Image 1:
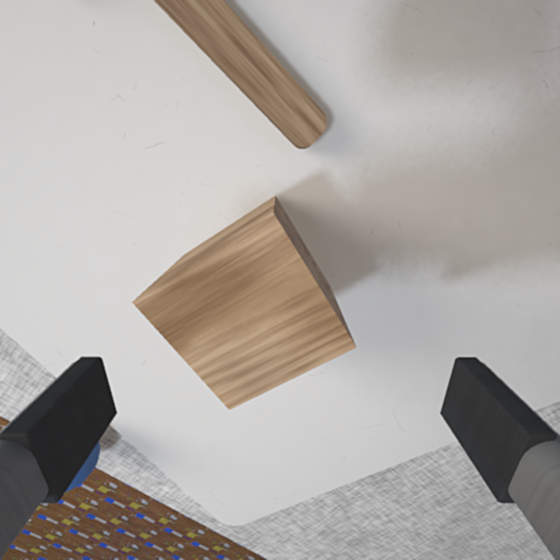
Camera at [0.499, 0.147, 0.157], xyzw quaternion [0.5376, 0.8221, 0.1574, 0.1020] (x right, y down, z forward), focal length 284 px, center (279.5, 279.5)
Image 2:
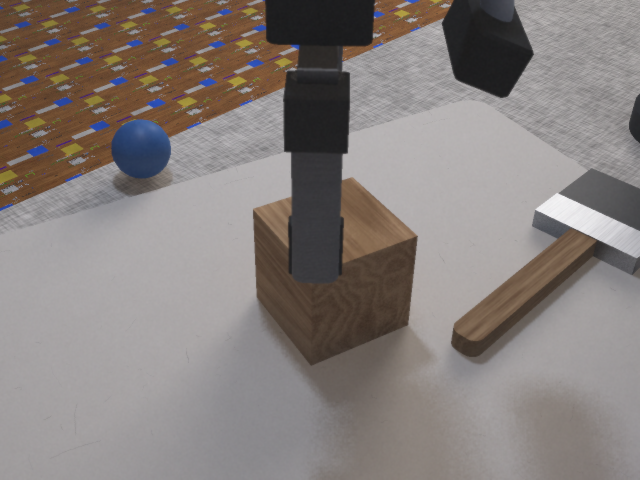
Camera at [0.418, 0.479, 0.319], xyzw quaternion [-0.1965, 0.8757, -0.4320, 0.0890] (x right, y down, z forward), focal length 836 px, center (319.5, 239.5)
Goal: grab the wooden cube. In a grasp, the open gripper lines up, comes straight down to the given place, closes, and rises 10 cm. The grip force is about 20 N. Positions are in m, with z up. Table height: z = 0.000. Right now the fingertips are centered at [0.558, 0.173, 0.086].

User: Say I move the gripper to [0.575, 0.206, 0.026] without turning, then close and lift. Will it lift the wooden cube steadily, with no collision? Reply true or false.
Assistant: false

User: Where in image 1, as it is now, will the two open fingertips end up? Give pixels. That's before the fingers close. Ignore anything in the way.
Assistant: [225, 349] and [417, 349]

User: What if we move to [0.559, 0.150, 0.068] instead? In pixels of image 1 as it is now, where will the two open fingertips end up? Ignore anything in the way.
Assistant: [74, 333] and [365, 334]
